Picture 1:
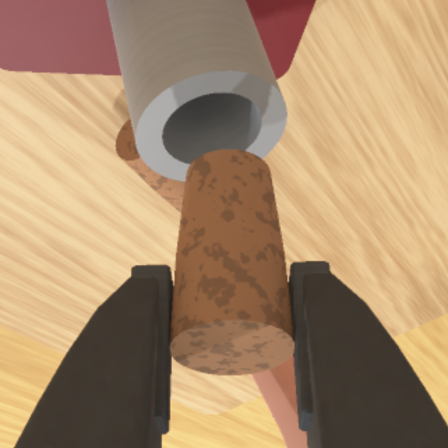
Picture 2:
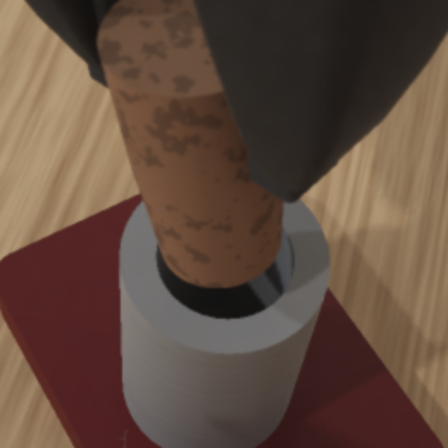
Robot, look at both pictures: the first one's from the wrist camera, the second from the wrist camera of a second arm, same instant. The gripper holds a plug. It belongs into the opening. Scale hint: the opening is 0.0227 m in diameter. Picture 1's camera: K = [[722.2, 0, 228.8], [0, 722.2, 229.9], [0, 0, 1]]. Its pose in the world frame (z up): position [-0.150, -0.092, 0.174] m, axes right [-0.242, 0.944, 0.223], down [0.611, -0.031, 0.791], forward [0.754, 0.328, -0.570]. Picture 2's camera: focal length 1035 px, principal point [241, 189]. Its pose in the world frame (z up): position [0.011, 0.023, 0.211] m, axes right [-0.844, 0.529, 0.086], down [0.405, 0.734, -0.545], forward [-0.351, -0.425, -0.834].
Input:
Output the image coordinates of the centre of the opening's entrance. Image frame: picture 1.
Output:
[212, 130]
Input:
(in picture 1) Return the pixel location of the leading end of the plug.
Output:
[228, 177]
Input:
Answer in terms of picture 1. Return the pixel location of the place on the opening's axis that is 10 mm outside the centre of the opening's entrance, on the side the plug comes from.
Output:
[222, 164]
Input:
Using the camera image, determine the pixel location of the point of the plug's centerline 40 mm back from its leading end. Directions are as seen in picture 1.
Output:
[232, 344]
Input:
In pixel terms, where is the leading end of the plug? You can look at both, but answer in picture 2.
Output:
[220, 238]
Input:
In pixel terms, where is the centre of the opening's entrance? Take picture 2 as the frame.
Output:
[225, 256]
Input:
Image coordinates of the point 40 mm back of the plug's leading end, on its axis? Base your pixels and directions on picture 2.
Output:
[192, 38]
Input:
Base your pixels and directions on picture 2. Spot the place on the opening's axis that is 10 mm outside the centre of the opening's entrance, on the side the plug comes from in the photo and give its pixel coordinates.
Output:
[230, 224]
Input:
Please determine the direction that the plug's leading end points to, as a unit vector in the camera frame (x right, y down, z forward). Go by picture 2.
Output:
[0.07, 0.65, 0.75]
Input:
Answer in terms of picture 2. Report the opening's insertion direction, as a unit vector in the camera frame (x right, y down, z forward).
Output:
[-0.09, 0.54, 0.83]
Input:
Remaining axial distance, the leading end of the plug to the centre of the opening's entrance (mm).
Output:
11.1 mm
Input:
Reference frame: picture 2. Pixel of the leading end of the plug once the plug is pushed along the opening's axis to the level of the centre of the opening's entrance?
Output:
[216, 273]
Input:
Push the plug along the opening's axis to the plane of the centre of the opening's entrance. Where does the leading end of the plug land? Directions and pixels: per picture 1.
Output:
[217, 140]
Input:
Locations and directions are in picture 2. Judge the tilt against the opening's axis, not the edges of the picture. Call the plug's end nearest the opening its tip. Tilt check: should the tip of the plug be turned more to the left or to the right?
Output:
left
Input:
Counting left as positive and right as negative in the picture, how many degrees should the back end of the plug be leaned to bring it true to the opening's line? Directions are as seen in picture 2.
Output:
-10°
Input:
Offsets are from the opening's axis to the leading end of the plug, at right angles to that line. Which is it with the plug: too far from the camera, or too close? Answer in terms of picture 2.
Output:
Too close to the camera, 3.4 mm.
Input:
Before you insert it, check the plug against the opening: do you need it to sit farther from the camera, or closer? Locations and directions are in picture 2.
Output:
Farther
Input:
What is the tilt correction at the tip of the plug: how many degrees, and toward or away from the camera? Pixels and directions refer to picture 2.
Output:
7° away from the camera
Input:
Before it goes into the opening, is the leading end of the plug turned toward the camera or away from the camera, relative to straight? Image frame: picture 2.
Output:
toward
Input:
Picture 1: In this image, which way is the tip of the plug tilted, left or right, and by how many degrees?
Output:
Right, 12 degrees
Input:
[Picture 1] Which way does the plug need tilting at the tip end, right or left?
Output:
Left
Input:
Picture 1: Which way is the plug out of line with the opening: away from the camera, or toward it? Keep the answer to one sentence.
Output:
It is out of line away from the camera.
